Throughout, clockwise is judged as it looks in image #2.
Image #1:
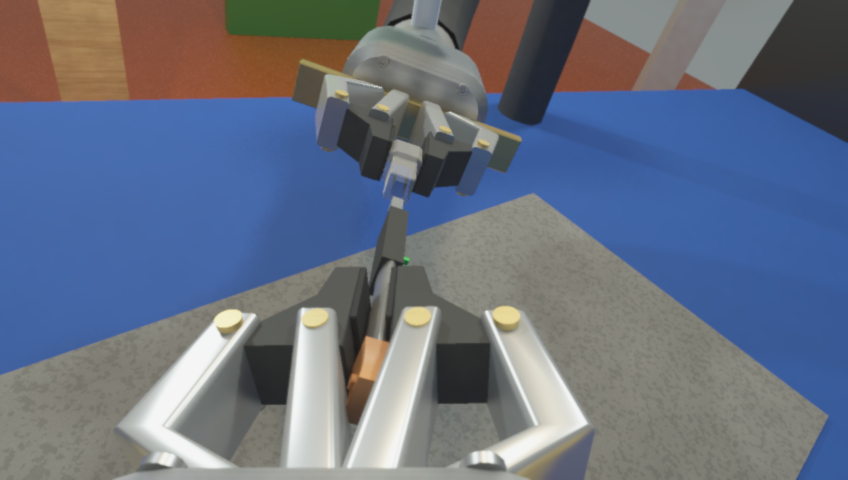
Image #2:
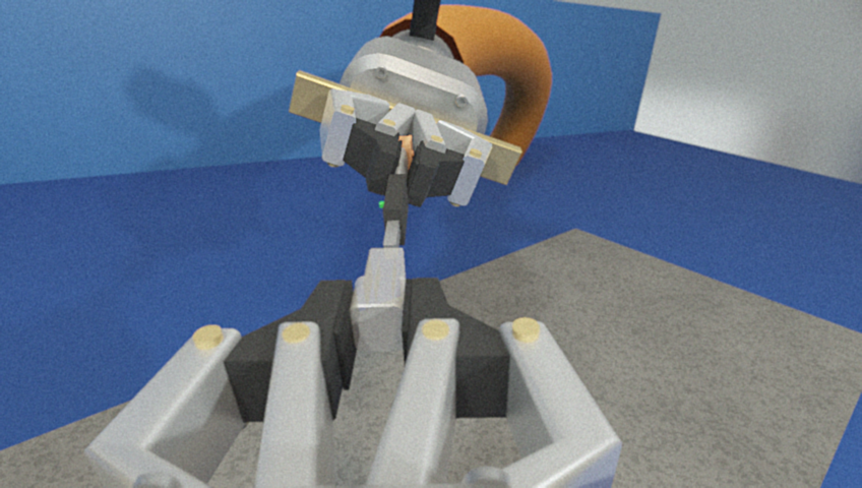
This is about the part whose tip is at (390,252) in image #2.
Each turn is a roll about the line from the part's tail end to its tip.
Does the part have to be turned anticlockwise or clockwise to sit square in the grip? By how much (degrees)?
Clockwise, 22°

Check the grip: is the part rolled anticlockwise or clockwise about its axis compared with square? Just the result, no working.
Anticlockwise
